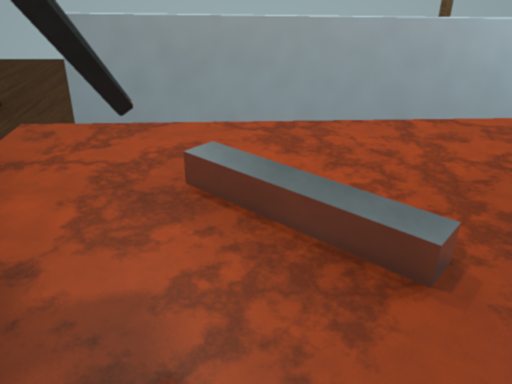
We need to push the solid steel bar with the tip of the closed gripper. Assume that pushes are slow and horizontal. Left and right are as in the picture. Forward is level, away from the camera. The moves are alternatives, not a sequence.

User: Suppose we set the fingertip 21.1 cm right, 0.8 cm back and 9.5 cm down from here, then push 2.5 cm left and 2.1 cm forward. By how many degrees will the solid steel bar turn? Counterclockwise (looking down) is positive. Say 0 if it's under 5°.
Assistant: 0

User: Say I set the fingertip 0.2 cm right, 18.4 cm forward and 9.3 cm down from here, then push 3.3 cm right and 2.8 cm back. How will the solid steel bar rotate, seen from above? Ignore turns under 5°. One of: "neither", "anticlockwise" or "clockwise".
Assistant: neither

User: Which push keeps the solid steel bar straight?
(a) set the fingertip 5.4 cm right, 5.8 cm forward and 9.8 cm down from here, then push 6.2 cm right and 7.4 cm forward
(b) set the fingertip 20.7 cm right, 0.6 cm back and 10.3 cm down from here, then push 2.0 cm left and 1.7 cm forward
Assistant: (b)

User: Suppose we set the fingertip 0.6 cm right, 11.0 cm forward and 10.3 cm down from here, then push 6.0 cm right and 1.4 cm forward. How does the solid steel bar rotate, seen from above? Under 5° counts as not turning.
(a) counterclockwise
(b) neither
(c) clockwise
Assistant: c

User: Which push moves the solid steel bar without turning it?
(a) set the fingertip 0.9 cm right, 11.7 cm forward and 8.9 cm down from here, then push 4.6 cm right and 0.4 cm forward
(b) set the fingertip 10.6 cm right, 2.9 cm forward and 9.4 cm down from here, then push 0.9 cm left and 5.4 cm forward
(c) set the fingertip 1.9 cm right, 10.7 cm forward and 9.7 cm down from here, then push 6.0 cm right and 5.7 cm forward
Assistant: (b)

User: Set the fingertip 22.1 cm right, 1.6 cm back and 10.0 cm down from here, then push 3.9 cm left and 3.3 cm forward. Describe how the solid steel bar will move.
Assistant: It slides along with almost no turn.
